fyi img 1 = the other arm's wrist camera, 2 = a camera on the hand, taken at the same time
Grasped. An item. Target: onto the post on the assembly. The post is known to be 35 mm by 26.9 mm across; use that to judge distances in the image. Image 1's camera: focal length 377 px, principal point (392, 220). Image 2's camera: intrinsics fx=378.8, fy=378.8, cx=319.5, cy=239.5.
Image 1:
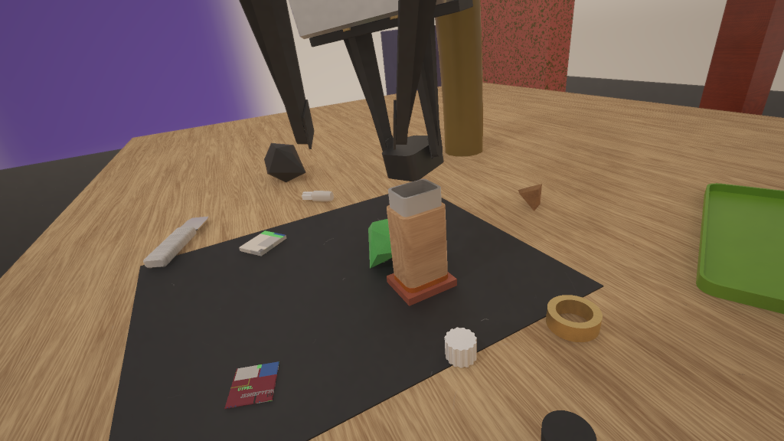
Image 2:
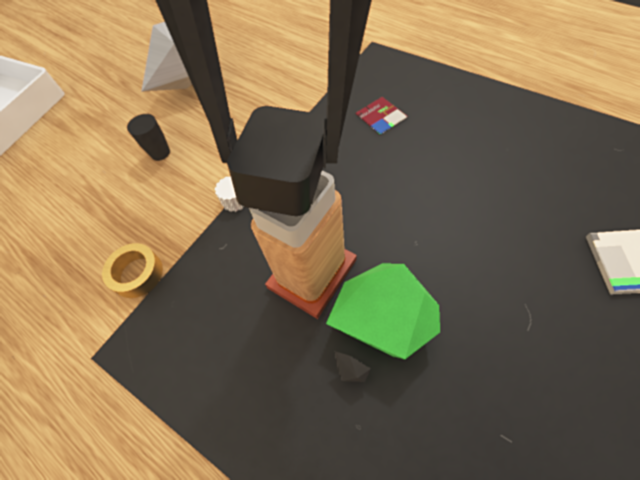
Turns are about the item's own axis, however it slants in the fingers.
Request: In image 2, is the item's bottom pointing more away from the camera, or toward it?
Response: Away
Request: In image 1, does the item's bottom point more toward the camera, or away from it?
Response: Away
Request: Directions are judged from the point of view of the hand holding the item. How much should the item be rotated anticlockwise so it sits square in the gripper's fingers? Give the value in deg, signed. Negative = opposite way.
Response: 13
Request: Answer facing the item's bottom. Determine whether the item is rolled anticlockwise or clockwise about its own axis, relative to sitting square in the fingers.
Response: Anticlockwise
